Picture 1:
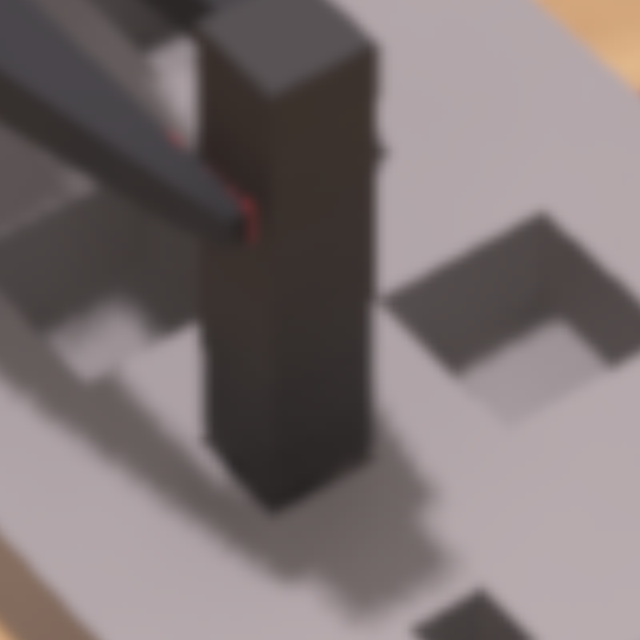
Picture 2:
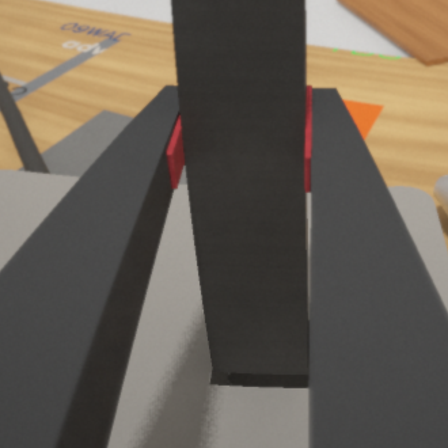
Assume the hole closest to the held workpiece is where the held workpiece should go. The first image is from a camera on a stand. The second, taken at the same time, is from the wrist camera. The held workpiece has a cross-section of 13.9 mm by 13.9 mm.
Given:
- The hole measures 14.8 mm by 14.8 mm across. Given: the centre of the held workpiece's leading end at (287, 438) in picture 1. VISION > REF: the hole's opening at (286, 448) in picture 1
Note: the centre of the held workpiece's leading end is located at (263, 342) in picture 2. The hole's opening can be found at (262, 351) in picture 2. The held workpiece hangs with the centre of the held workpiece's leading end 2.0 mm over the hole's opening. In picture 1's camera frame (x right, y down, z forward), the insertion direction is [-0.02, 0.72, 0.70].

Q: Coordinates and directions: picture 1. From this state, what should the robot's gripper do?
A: It's lined up and straight, so guide it straight in.
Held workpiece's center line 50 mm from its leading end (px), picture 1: (286, 121)
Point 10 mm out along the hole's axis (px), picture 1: (286, 388)
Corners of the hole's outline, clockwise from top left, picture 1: (195, 438), (300, 381), (378, 458), (272, 517)
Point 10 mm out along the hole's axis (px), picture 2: (259, 310)
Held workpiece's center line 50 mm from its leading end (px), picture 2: (246, 52)
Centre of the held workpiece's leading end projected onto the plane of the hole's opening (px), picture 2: (263, 350)
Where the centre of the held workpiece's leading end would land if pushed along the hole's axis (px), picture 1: (287, 450)
